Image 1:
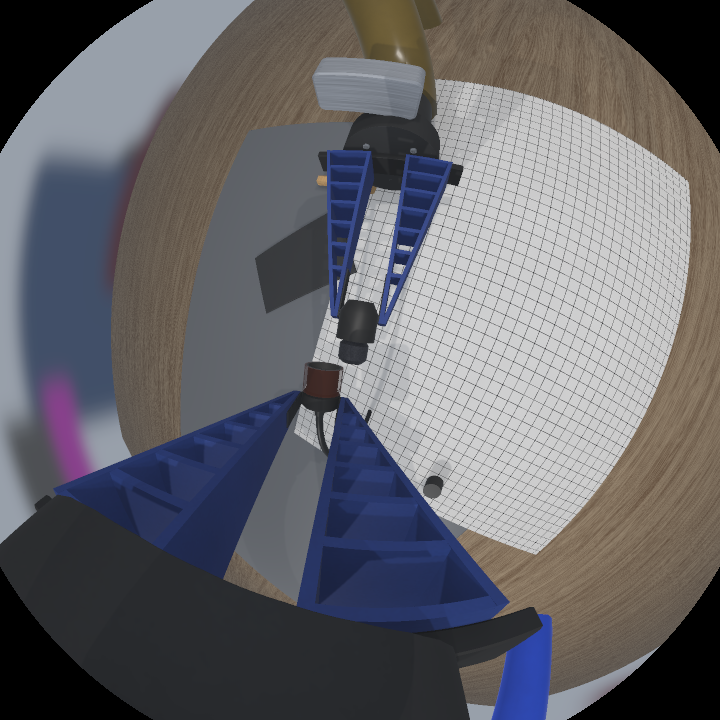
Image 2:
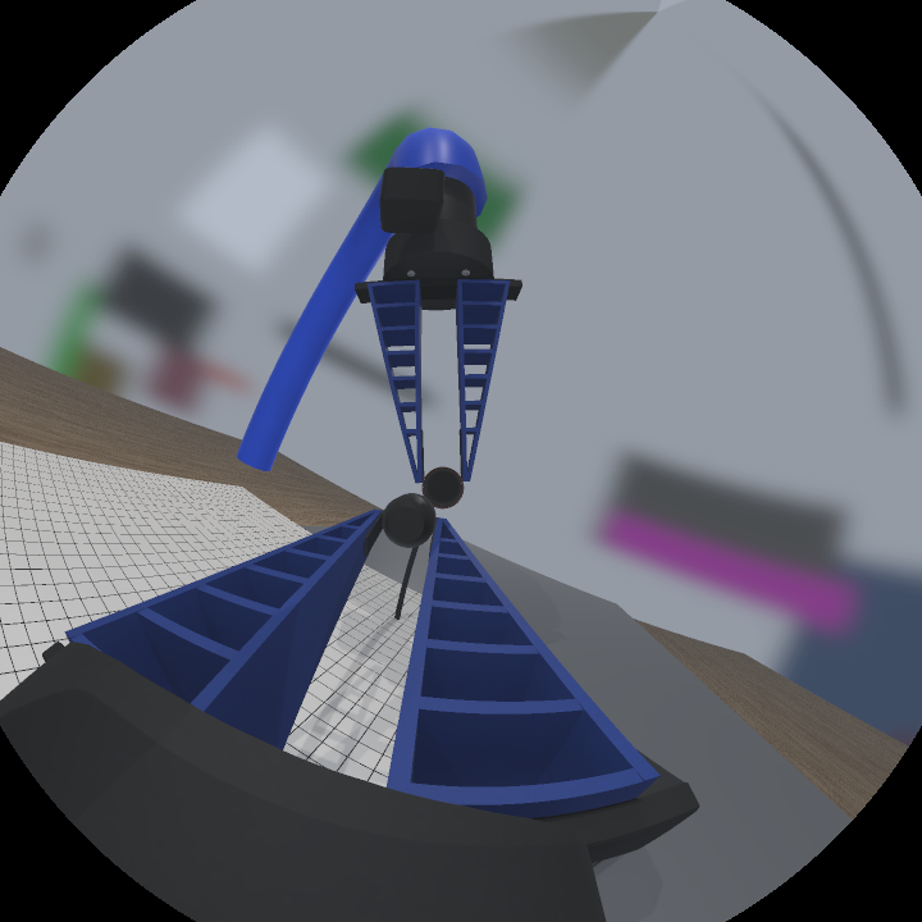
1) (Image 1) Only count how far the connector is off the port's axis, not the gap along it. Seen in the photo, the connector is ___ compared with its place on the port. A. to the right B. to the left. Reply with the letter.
A
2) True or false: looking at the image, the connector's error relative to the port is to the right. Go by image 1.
True
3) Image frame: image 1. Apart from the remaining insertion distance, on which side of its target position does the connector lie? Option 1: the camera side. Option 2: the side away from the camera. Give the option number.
2
